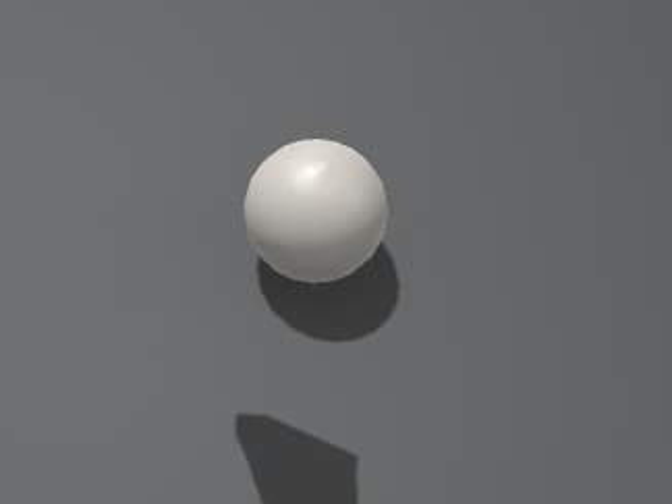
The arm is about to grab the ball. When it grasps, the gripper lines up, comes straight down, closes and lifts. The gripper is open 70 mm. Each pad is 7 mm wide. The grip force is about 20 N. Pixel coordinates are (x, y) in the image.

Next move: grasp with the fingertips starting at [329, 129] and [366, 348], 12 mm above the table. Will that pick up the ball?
Yes.
